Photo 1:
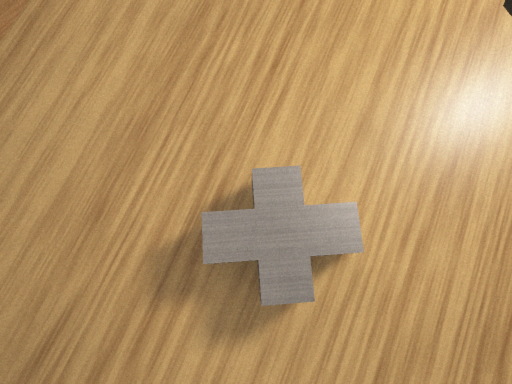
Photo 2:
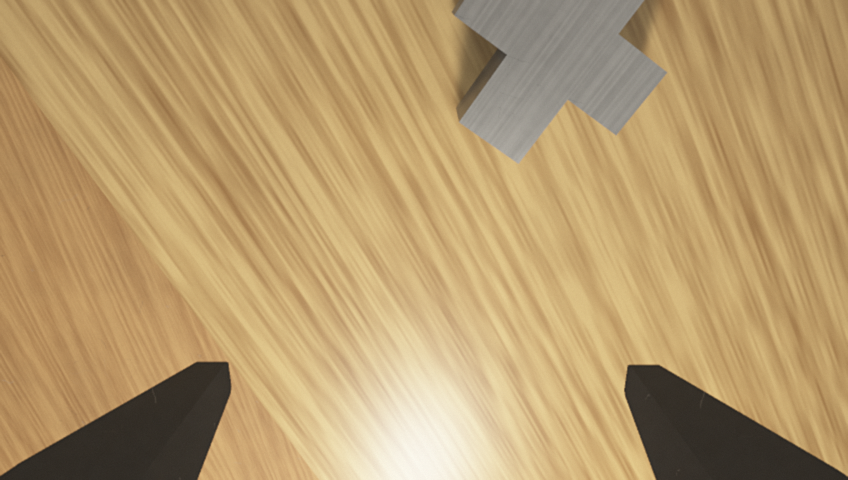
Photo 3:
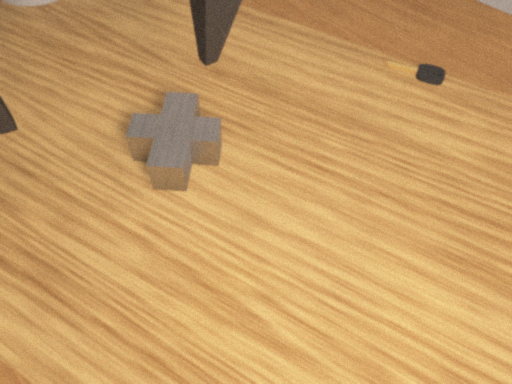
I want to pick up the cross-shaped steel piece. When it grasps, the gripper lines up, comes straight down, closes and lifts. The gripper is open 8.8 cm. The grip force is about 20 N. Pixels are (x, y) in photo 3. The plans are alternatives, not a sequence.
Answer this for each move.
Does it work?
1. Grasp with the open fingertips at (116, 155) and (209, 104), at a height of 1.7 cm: Yes.
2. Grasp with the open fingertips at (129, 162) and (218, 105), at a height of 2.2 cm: Yes.
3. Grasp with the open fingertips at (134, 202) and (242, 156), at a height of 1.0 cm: No.
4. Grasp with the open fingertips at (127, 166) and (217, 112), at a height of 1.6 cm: Yes.
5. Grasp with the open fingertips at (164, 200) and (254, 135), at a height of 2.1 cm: No.
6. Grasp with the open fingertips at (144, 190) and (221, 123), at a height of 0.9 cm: Yes.
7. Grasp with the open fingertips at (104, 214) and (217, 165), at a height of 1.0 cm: No.
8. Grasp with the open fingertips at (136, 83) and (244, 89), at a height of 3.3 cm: No.
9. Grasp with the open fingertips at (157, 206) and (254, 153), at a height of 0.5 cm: No.
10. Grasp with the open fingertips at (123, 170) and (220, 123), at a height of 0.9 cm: Yes.
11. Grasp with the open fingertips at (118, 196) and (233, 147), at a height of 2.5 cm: No.
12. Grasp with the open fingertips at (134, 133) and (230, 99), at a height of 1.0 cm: No.
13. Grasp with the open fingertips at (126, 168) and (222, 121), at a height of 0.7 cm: Yes.
